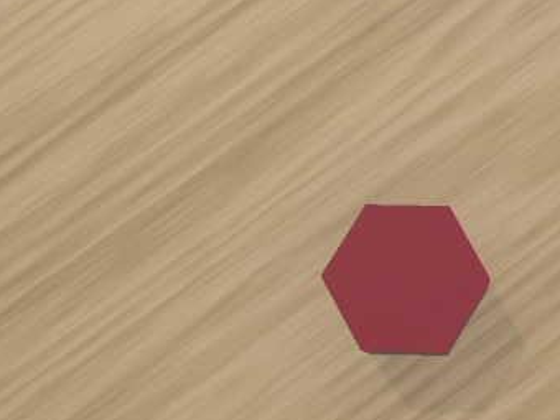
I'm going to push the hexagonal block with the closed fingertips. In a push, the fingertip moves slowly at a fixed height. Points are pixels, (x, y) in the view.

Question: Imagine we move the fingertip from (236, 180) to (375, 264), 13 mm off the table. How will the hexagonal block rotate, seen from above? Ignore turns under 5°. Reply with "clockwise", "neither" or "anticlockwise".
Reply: neither
